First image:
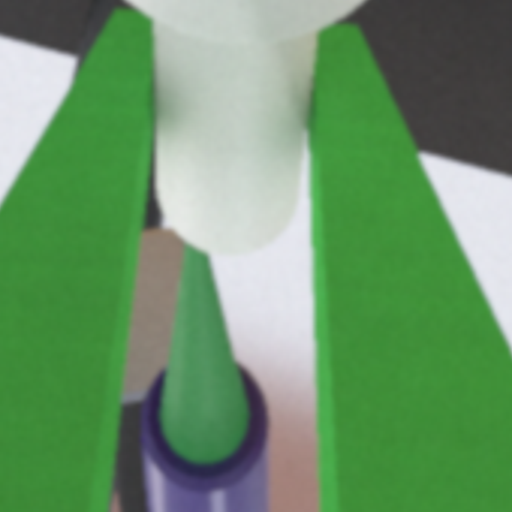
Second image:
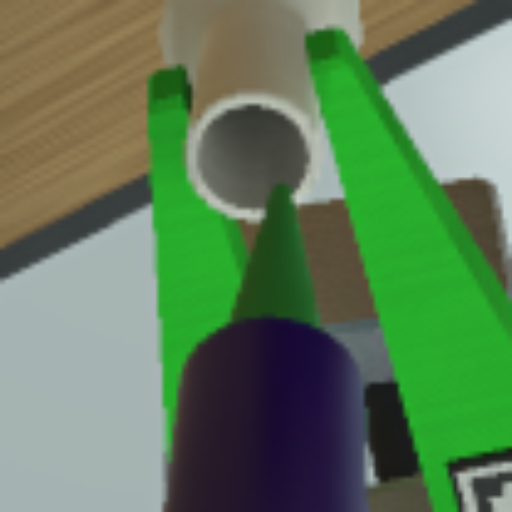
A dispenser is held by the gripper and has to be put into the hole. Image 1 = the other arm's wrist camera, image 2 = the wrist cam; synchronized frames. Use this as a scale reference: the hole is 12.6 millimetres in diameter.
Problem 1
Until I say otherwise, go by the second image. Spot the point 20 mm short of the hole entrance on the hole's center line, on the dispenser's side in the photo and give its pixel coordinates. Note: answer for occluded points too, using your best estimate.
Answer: [248, 231]

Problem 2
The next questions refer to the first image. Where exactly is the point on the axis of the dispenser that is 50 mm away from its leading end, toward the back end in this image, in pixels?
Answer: [208, 481]

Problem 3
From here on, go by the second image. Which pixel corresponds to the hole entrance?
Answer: [252, 158]

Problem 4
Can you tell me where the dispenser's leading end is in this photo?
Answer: [281, 191]

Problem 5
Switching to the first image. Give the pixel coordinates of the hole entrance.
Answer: [228, 184]

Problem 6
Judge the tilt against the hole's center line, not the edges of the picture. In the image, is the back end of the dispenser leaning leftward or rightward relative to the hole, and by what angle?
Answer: Rightward, 2.6°

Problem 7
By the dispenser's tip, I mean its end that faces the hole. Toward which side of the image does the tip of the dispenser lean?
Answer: Left

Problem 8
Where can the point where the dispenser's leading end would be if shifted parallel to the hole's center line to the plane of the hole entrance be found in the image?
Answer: [196, 181]

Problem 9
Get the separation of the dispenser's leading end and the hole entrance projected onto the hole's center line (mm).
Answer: 11.8 mm

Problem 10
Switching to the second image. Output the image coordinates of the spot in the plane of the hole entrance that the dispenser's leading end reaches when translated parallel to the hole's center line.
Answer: [282, 150]

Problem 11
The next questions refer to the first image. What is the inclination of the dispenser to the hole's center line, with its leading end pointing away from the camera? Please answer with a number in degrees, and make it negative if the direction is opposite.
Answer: 7.0

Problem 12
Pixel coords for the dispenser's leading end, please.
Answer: [195, 238]

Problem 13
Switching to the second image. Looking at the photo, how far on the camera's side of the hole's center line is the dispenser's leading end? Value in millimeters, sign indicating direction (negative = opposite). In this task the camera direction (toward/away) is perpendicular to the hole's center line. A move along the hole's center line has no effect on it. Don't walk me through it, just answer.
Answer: 1.0

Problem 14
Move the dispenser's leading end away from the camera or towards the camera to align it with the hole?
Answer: away
